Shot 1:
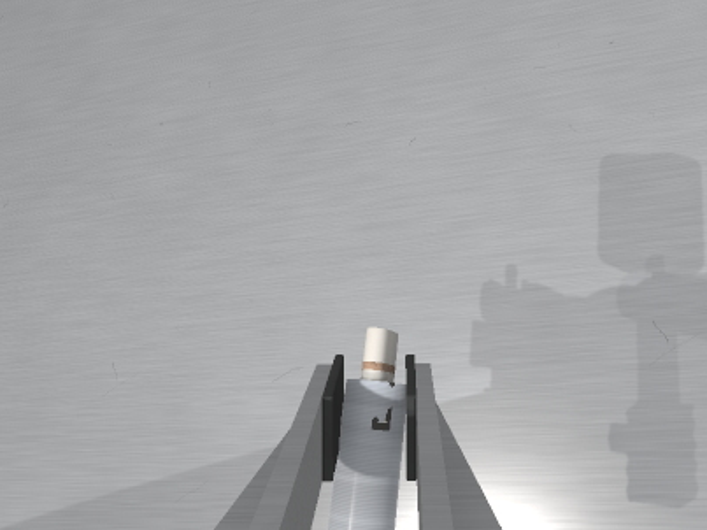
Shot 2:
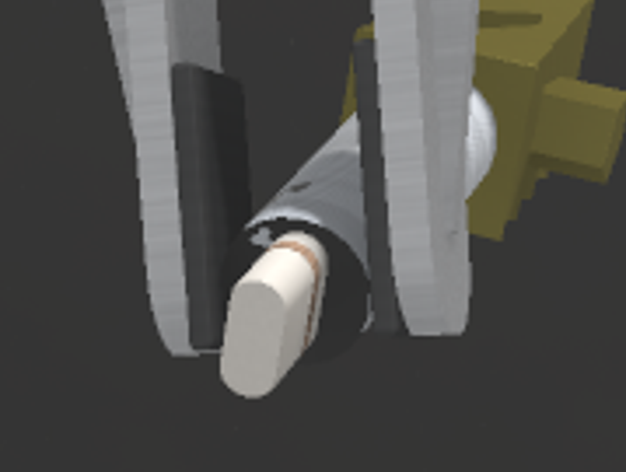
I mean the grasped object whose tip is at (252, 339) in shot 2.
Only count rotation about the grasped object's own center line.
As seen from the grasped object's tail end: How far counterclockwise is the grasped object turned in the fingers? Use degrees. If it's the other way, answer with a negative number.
18.8
